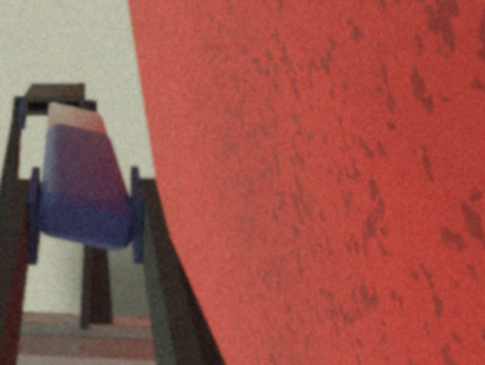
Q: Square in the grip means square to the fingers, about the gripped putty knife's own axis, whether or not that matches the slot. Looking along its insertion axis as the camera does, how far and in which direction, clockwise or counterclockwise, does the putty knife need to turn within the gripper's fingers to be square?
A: It needs to turn 14.0° counterclockwise in the fingers.
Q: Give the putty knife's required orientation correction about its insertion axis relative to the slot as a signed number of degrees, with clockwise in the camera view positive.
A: -14.0°
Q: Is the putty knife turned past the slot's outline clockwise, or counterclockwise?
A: clockwise
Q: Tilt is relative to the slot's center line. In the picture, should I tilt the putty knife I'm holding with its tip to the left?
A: No
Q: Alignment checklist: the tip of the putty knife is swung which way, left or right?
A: left
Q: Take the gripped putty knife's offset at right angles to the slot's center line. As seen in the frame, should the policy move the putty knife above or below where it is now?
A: Below
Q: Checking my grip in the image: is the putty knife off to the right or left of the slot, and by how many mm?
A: Right, 10.2 mm
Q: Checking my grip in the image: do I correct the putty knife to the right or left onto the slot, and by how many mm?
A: Left, 10.2 mm
